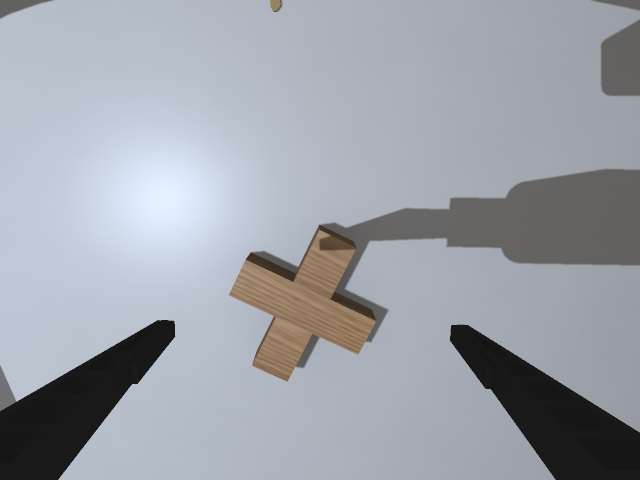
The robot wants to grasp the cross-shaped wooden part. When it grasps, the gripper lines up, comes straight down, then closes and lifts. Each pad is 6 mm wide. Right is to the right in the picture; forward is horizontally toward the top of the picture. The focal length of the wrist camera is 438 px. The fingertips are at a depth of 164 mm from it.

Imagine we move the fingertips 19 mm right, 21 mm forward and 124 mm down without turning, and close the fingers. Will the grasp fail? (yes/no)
yes
